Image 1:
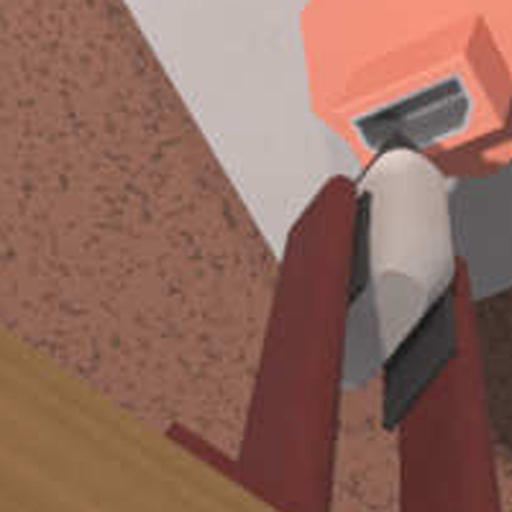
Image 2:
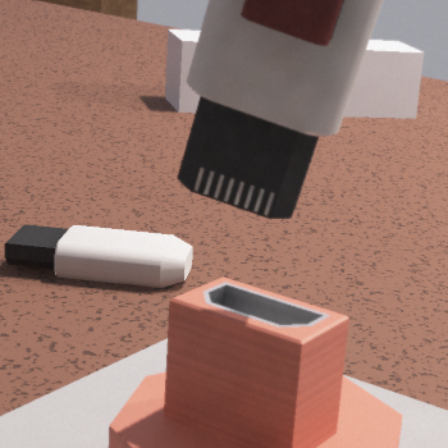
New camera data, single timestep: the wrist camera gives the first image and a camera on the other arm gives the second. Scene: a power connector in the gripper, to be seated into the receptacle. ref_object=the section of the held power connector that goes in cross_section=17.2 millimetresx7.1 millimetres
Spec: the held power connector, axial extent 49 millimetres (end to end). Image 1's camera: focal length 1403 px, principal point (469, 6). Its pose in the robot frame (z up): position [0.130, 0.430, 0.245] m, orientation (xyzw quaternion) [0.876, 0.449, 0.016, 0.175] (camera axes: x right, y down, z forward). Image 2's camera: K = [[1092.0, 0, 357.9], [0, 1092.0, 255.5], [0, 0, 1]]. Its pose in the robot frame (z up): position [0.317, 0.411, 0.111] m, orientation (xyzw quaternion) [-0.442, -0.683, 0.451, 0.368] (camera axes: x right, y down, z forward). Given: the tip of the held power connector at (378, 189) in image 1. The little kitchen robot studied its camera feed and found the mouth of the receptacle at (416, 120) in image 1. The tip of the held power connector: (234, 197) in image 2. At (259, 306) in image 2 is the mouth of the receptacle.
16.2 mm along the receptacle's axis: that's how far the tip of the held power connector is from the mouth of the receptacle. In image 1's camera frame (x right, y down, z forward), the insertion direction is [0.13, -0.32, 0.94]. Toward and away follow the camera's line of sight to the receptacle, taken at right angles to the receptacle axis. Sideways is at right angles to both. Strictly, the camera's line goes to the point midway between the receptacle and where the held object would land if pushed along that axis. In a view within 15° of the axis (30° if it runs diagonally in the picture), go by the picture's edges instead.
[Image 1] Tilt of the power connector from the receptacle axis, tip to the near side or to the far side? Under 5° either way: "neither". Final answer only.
far side

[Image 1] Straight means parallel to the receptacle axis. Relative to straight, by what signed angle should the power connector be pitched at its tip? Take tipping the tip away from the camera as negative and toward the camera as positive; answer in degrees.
+12°

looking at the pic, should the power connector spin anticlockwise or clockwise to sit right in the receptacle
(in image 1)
clockwise

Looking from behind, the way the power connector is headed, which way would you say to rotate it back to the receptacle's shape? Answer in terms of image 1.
Clockwise.

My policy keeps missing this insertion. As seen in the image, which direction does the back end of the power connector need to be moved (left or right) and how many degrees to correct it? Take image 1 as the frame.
Left, 6 degrees

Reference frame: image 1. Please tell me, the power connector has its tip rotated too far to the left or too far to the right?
Too far to the left.

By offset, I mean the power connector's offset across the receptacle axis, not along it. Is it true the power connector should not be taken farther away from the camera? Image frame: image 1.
Yes

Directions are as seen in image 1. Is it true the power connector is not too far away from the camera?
No
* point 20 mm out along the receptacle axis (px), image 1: (392, 177)
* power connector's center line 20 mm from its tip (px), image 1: (376, 237)
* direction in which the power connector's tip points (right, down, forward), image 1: [-0.05, -0.18, 0.98]
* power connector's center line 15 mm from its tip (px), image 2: (264, 101)
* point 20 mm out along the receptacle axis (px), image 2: (270, 176)
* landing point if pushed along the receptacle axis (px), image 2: (227, 303)
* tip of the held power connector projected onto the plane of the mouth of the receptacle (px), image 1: (398, 142)
